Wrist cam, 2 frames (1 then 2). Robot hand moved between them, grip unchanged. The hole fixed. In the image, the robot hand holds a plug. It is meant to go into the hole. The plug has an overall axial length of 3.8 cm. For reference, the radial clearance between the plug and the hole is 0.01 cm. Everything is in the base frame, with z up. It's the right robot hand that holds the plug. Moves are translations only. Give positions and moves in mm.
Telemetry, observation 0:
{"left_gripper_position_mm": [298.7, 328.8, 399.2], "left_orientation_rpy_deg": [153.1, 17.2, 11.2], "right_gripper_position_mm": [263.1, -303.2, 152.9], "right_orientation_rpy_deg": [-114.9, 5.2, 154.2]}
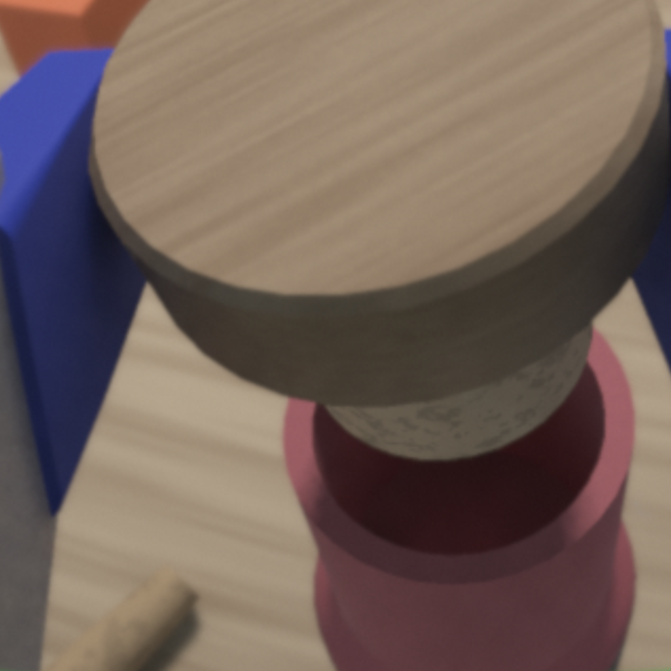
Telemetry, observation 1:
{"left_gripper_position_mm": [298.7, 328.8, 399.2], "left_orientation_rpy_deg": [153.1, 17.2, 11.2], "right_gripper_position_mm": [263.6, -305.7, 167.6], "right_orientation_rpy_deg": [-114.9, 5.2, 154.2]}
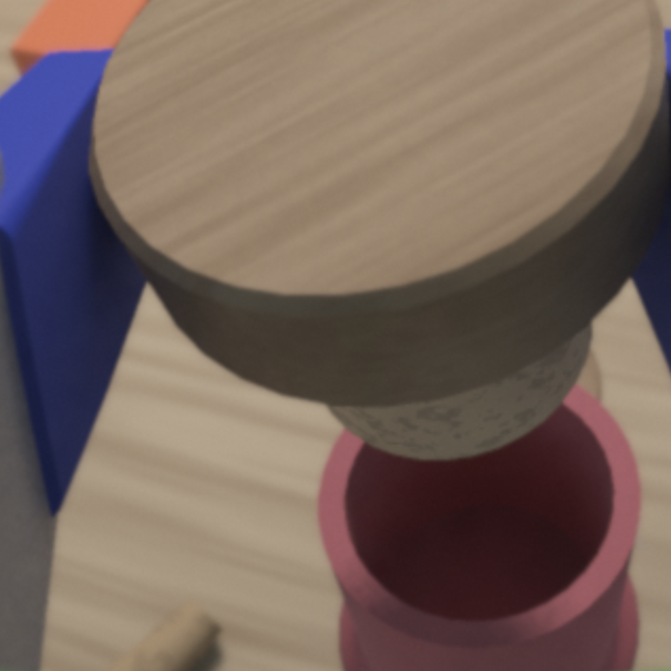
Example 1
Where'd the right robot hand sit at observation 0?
[263.1, -303.2, 152.9]
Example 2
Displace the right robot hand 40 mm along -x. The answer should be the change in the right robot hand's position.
[-40.0, 0.0, 0.0]
